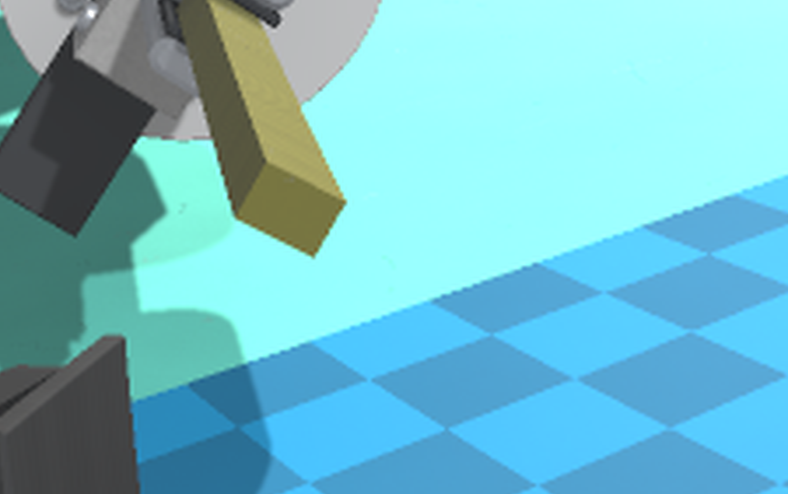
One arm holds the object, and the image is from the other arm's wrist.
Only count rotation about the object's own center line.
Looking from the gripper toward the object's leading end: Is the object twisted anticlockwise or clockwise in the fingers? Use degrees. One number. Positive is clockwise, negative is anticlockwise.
4.1
